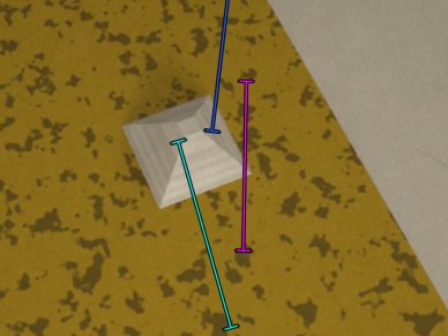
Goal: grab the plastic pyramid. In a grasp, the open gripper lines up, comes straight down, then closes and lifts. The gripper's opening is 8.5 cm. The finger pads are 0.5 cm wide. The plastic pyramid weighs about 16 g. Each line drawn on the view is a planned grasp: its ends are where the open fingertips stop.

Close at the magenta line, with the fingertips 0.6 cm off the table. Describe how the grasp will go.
The fingers miss it, and close on air.
